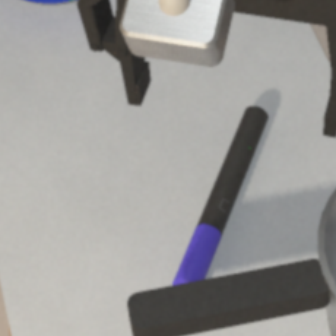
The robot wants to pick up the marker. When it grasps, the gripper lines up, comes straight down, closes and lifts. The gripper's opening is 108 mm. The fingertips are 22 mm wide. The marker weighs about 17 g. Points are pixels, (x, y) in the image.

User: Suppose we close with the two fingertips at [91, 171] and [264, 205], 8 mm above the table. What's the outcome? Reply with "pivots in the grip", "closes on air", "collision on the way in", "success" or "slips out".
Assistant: success
